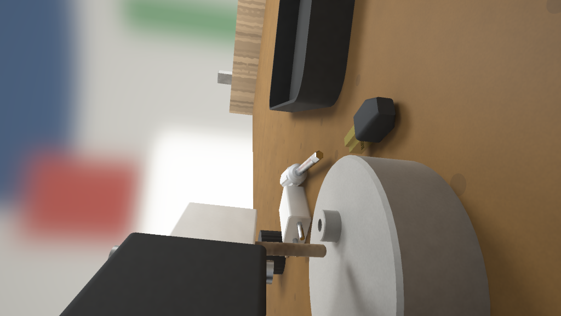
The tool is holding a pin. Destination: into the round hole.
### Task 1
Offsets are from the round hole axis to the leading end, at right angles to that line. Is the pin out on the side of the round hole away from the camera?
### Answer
No
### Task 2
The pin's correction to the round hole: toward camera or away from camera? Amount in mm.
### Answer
Away from camera, 8.0 mm.
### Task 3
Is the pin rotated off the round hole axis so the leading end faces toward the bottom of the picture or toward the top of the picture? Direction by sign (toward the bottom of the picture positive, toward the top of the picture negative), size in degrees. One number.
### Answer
0
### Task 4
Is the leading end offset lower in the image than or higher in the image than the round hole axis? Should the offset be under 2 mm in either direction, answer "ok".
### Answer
Lower
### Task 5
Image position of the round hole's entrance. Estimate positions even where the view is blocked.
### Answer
(319, 225)
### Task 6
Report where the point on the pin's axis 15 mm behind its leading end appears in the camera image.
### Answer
(284, 249)
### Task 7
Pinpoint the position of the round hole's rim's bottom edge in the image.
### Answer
(319, 231)
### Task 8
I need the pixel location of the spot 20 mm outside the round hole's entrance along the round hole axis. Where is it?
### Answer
(269, 222)
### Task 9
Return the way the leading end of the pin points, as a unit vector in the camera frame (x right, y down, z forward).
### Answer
[0.99, 0.08, 0.13]
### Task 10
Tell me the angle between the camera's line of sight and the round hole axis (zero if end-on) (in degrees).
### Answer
73°
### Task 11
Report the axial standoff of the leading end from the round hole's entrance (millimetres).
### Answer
0.2 mm
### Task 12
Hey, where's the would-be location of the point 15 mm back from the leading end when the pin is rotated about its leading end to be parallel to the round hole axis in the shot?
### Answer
(284, 248)
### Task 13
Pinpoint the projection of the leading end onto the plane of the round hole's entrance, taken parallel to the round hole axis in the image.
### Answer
(325, 251)
